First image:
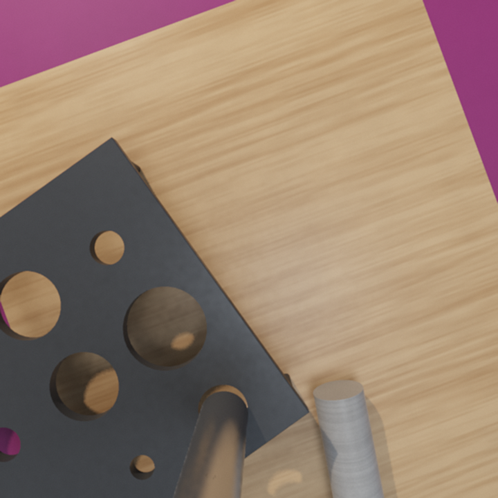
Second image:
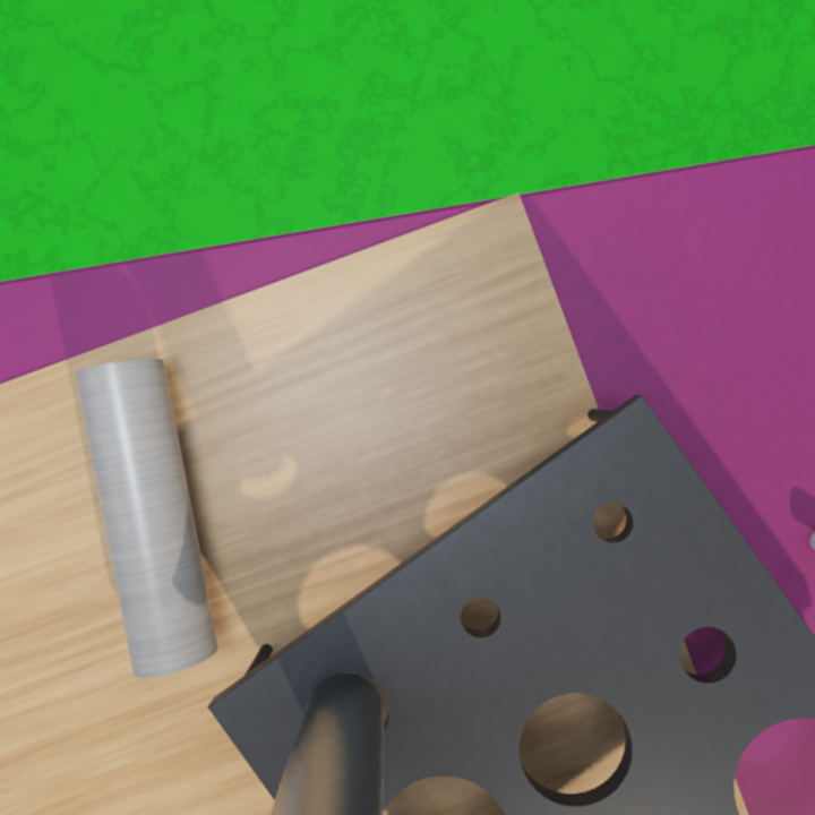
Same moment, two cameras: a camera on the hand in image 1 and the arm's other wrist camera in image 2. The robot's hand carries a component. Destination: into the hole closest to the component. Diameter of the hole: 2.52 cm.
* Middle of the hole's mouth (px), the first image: [222, 409]
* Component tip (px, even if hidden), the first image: [224, 412]
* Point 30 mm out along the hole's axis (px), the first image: [218, 438]
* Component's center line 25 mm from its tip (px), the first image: [218, 442]
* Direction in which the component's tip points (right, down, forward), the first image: [0.04, -0.11, 0.99]
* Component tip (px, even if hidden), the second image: [344, 711]
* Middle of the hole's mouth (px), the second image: [348, 712]
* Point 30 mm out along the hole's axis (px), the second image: [337, 766]
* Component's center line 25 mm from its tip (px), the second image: [339, 745]
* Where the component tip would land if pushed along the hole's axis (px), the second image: [345, 709]
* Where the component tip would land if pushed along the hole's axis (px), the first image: [224, 411]

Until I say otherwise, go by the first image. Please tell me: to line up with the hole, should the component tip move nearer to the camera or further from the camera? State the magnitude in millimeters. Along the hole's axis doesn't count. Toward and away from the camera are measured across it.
1 mm nearer

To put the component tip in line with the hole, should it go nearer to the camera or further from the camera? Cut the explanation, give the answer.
Nearer

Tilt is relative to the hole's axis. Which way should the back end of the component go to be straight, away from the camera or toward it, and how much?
Toward the camera, 6 degrees.

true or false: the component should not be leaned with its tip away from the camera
false

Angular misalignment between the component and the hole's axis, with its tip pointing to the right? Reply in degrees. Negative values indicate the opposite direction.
1

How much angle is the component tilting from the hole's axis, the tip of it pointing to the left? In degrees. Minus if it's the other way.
-1

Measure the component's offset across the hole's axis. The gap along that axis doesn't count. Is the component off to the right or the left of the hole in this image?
The right

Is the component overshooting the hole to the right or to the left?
right
